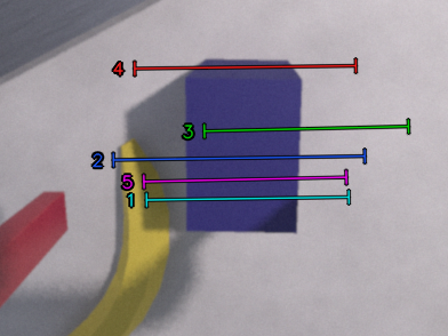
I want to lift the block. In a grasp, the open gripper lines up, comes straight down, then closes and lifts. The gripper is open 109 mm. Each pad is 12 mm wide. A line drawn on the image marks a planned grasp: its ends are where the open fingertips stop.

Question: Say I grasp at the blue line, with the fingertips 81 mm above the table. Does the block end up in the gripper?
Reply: No
